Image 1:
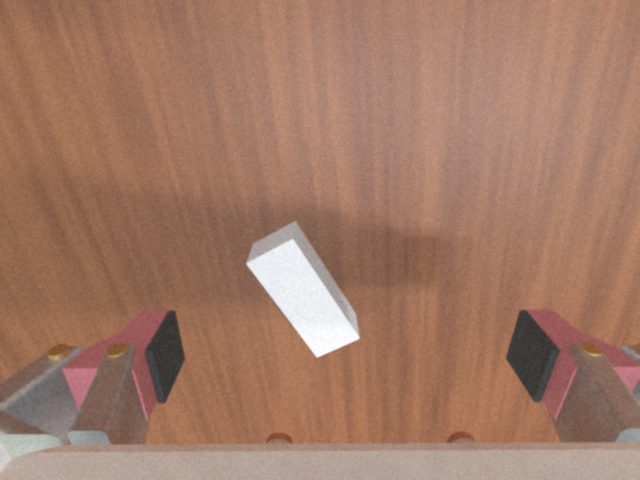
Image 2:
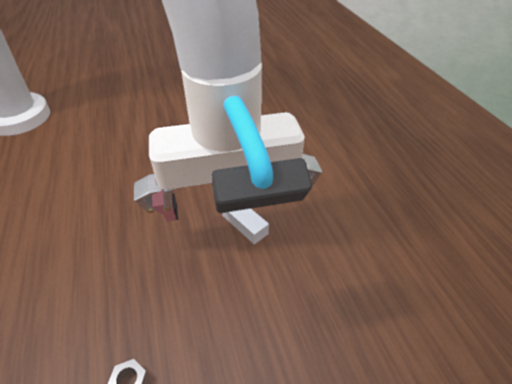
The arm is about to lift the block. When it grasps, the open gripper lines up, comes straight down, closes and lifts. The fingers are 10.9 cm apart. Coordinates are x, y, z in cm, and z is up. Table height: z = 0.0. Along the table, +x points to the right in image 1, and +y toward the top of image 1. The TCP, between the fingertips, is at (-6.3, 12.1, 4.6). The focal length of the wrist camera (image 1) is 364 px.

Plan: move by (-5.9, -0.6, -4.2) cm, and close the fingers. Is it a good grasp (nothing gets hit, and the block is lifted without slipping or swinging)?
No
